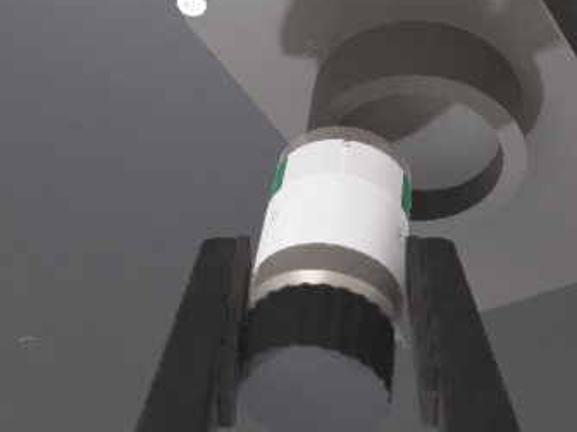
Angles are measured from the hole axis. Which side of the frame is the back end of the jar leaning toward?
Left

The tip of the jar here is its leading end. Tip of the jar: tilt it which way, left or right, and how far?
2° to the left

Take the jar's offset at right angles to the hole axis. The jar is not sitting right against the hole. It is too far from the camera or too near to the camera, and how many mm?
Too near to the camera, by 6 mm.

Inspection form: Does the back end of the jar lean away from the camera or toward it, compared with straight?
The back end leans 2° toward the camera.

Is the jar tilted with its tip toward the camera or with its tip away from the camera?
It's tilted 2° with its tip away from the camera.

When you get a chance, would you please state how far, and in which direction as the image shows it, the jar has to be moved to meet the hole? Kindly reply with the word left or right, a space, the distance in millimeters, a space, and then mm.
right 13 mm

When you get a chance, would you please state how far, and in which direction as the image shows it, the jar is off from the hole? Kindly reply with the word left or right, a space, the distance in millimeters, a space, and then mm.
left 13 mm

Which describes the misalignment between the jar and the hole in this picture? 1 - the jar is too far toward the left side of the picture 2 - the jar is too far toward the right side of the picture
1
